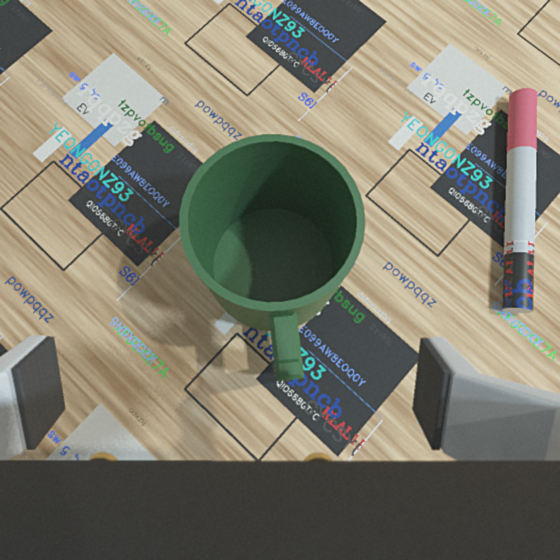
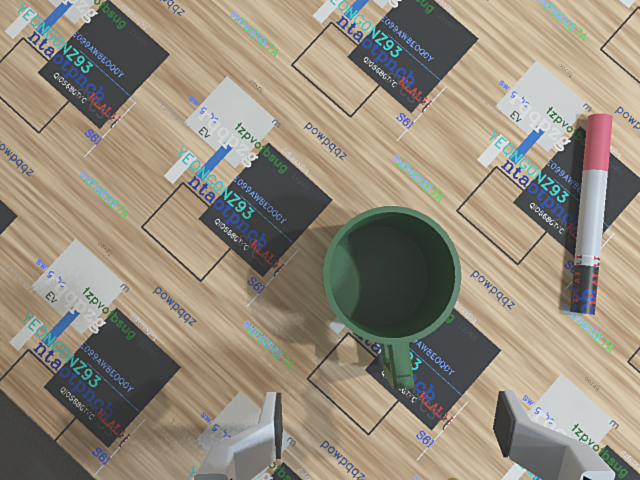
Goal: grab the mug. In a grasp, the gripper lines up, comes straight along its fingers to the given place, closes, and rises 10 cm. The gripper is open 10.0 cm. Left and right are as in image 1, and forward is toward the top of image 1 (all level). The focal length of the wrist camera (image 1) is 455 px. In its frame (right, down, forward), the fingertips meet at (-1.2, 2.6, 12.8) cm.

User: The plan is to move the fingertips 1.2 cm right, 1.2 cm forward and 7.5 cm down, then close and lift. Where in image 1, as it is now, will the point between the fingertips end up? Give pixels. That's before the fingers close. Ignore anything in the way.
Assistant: (279, 345)

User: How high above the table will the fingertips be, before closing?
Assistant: 6.1 cm

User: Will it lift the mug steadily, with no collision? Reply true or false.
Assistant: true
